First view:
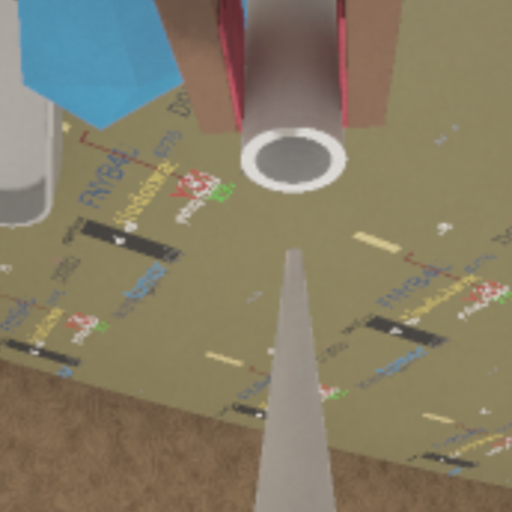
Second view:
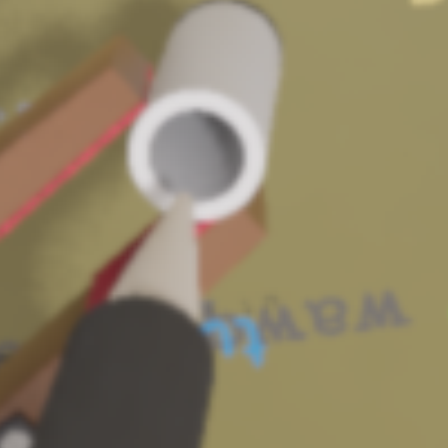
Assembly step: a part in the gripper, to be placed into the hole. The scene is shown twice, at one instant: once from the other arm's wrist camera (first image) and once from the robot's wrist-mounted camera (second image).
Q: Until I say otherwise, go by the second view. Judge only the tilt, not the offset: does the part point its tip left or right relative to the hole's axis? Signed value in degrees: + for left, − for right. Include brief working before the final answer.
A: Tip at (183,202)
50 mm back along its center line: (135,380)
If it were straight, that would be at (135,380)
The difference has a component of 0.0 px left
At about 10.69 px/mm, that's 0.0 / 10.69 = 0.0 mm
Its back end leans asin(0.0 / 50) = 0° that way
=> 0
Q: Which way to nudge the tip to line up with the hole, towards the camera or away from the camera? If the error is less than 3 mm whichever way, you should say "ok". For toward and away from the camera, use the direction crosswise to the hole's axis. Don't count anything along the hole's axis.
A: ok
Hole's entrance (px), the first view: (293,161)
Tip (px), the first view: (294,252)
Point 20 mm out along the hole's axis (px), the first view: (294,267)
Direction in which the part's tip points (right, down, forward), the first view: [0.00, -0.84, 0.54]
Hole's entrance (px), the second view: (196,156)
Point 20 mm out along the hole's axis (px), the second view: (181,209)
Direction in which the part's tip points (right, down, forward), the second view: [0.00, -0.30, 0.95]
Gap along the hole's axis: 17.4 mm
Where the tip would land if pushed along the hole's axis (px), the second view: (196,156)
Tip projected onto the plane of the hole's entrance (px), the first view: (293,161)
